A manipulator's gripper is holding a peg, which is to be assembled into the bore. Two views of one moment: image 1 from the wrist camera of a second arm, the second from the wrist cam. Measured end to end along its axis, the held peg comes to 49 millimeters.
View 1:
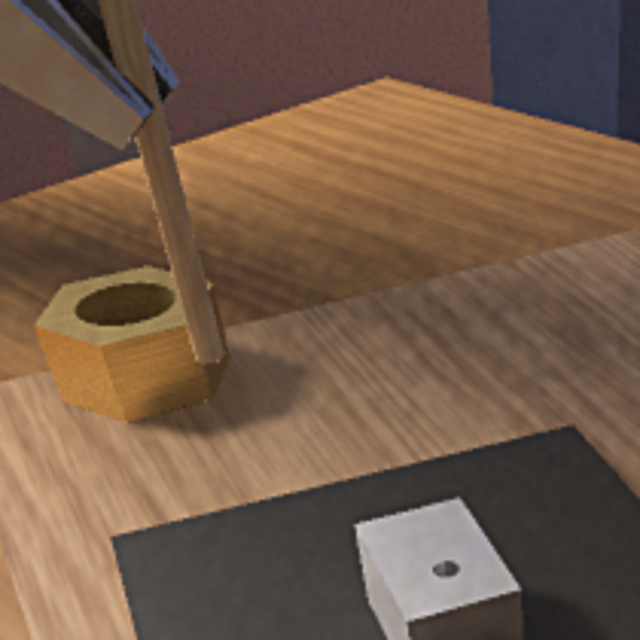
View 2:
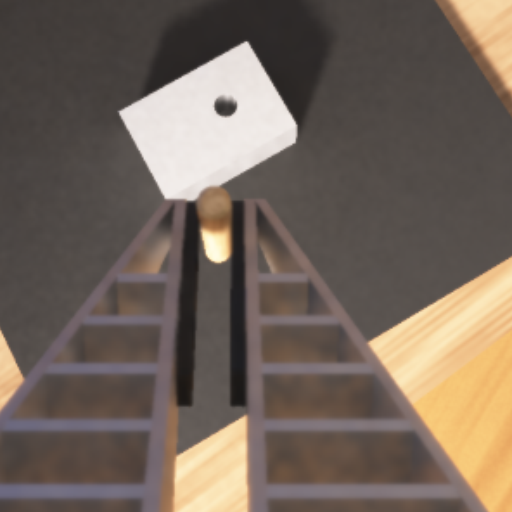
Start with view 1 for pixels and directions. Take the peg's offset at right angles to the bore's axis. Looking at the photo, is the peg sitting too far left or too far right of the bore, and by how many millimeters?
Too far left, 31.3 mm
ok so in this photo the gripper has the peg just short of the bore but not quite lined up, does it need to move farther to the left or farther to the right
farther to the right
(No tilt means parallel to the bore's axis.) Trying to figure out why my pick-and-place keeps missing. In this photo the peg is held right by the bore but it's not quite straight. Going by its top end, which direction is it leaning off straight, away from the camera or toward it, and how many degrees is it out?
Toward the camera, 3°
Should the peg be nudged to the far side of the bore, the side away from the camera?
No
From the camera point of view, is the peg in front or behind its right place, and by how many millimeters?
Behind, 10.1 mm
